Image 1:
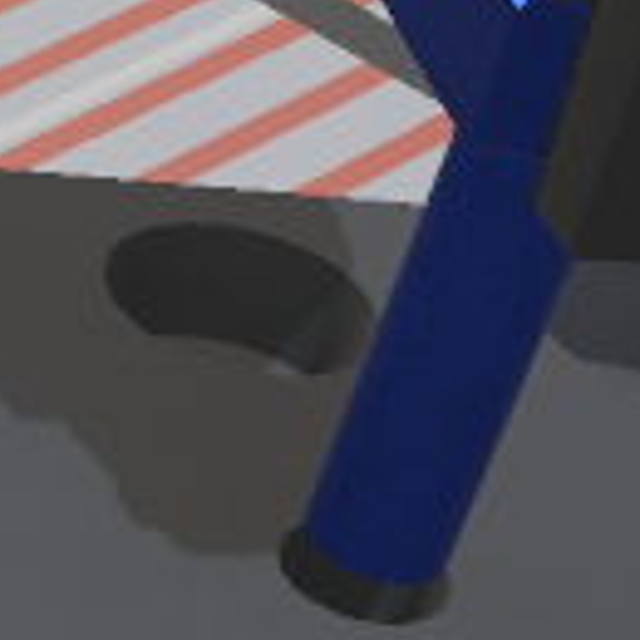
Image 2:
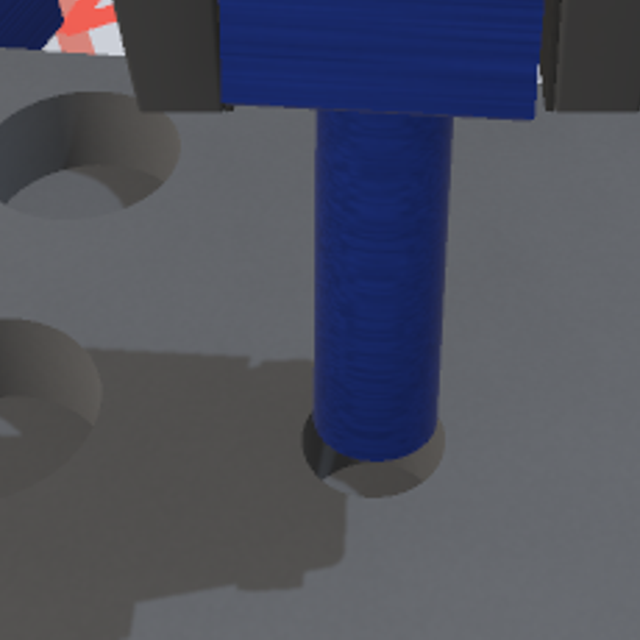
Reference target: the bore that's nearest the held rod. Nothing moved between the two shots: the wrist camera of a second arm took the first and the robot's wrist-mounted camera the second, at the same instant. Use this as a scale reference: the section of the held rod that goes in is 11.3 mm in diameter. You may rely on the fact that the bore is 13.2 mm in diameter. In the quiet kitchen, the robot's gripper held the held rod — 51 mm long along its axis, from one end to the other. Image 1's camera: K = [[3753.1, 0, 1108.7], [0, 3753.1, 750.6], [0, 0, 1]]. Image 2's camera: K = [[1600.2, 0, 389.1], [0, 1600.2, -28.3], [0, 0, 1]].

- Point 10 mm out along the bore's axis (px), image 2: [374, 362]
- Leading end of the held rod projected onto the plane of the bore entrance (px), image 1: [366, 572]
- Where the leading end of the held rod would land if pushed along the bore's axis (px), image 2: [375, 438]
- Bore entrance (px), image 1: [365, 570]
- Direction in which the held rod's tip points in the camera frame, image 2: [-0.03, 0.89, 0.46]

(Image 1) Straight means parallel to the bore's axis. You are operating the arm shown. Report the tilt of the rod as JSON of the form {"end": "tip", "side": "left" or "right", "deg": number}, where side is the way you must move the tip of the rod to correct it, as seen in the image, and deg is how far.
{"end": "tip", "side": "right", "deg": 5.3}
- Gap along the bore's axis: 3.1 mm
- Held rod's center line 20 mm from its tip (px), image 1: [465, 318]
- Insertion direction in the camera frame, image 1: [-0.33, 0.77, 0.54]
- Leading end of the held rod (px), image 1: [375, 539]
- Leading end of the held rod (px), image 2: [375, 415]
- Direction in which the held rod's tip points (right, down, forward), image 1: [-0.42, 0.77, 0.49]
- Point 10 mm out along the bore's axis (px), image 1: [396, 462]

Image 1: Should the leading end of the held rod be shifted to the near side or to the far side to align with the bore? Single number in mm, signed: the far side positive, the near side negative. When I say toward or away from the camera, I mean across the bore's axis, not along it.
0.1
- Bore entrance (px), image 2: [373, 438]
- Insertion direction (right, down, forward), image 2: [-0.01, 0.83, 0.55]

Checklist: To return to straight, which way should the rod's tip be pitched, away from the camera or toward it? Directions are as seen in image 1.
The tip should be pitched 2.2° away from the camera.

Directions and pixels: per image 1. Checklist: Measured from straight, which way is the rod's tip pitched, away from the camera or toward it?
The tip is pitched 2.2° toward the camera.
